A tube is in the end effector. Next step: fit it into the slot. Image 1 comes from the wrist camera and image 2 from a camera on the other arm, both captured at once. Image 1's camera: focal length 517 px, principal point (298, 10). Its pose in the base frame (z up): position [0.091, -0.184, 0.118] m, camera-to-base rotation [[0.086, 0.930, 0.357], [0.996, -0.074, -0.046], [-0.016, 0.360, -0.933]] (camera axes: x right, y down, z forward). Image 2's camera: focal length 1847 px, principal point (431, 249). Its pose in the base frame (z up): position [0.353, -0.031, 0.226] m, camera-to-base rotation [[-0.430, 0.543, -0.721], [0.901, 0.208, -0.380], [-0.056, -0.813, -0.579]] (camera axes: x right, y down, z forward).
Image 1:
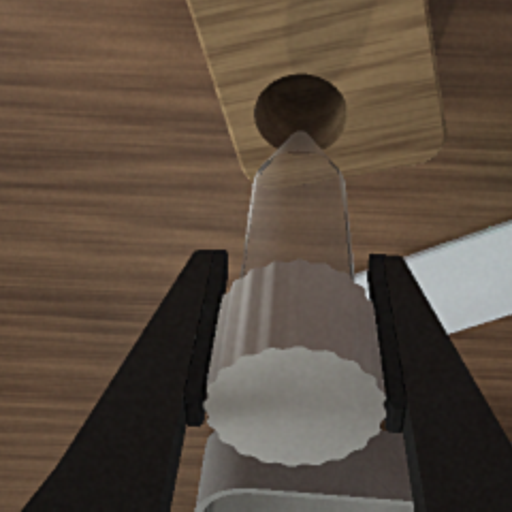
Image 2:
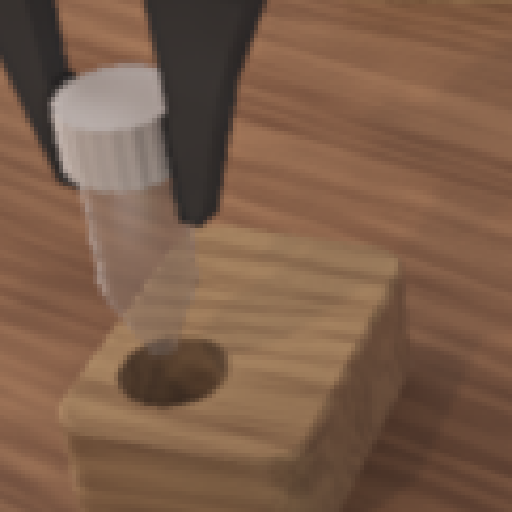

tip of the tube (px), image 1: (300, 139)
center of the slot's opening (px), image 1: (301, 115)
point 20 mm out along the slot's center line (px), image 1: (299, 178)
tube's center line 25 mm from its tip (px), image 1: (298, 234)
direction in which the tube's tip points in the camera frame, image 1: [0.01, -0.36, 0.93]
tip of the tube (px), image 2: (162, 348)
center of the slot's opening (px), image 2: (174, 370)
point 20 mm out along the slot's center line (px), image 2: (157, 278)
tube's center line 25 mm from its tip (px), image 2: (140, 230)
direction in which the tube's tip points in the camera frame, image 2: [0.06, 0.81, 0.58]
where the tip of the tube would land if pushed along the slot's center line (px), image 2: (167, 376)
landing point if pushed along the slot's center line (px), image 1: (300, 122)
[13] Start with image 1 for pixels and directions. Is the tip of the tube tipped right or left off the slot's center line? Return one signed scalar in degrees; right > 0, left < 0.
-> 0
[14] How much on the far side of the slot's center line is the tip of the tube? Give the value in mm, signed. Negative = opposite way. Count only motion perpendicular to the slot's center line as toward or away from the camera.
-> +2
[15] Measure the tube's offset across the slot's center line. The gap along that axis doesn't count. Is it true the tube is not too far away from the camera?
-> No
